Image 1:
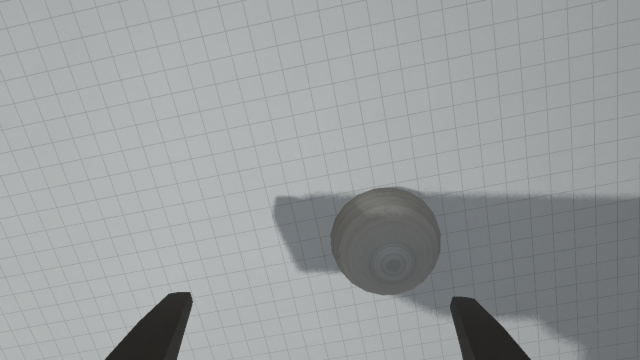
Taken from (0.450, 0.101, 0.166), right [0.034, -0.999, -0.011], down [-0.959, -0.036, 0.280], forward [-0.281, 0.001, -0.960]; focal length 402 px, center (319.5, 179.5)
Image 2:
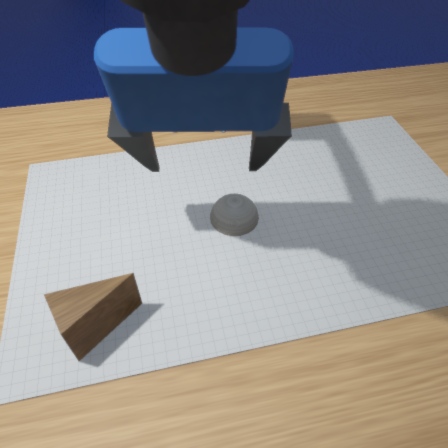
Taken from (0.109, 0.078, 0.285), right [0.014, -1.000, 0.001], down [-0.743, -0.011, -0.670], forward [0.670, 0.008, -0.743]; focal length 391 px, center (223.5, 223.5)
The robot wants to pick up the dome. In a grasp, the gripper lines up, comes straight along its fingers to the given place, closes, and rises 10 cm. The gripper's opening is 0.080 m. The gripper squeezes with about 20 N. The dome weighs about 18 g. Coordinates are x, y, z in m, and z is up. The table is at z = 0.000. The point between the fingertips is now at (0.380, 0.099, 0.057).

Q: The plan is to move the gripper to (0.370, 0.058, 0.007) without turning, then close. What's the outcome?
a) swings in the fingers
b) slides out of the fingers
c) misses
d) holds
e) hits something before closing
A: d
